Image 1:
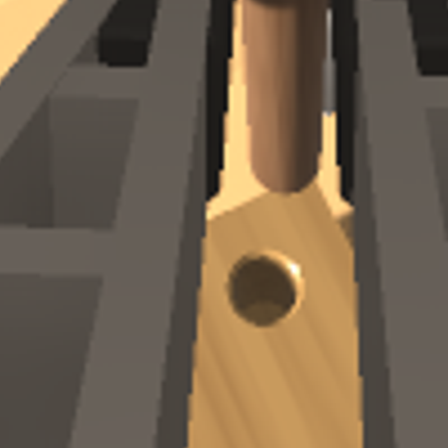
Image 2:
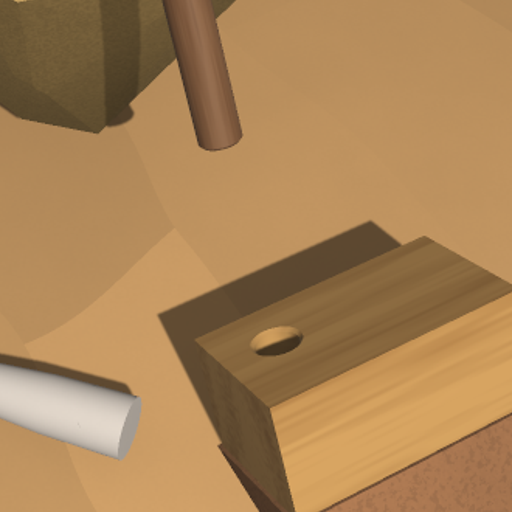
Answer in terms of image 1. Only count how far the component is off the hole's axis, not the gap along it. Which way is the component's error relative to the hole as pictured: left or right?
Right
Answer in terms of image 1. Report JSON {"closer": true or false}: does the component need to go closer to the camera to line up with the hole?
{"closer": true}
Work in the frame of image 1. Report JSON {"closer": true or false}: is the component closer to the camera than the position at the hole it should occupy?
{"closer": false}
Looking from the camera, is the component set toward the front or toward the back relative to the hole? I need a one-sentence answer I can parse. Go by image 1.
It is set toward the back.
